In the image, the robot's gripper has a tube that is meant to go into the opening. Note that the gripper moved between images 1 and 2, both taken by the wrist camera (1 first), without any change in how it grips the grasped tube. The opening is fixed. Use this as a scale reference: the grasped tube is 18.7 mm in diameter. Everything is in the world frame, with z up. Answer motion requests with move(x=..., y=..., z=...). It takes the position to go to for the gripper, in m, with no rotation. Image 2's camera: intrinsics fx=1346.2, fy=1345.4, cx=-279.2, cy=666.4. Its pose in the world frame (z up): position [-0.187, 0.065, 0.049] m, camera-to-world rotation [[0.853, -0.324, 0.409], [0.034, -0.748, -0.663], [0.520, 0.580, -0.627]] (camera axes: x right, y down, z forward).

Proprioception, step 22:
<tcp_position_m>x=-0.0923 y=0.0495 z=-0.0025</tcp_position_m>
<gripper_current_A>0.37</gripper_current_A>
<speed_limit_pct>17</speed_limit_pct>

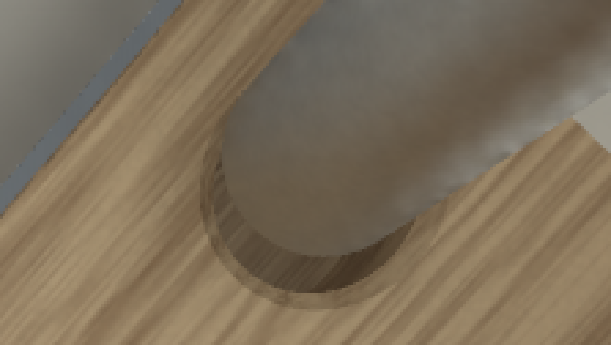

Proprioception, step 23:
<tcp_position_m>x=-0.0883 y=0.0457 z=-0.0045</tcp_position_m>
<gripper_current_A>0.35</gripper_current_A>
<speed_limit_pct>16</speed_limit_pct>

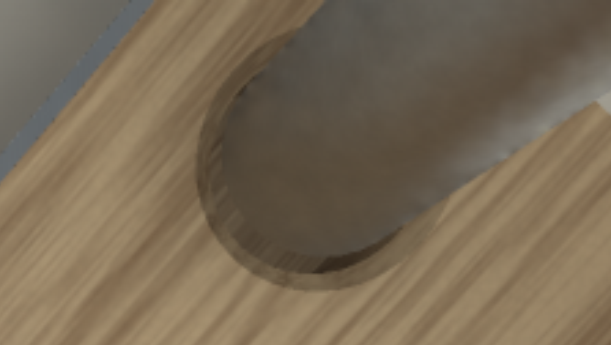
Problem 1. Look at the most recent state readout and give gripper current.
0.35 A

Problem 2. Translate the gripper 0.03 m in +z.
move(x=-0.0883, y=0.0457, z=0.0255)
